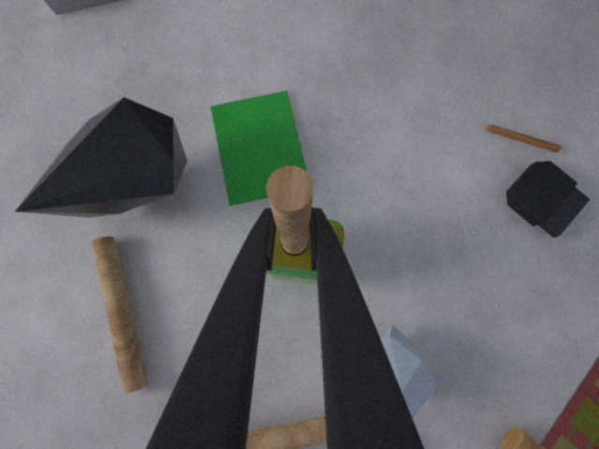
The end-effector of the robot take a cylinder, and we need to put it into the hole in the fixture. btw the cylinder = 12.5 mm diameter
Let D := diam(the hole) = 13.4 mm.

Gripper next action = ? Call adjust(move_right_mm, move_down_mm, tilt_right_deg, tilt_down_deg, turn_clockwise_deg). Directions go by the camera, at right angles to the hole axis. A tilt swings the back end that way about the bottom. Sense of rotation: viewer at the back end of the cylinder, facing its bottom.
adjust(0.0, 0.4, 0, 0, 0)
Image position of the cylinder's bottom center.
[294, 241]
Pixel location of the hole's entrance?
[294, 242]
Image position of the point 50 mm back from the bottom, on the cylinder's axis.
[292, 219]
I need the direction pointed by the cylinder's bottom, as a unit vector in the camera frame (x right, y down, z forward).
[0.00, 0.20, 0.98]
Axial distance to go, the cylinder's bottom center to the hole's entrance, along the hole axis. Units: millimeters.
Unclear when looking along the axis: probably 0 to 9 mm. A look from the side would settle it.
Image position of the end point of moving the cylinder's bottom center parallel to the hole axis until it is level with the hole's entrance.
[294, 241]
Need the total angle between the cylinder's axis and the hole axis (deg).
0.2°
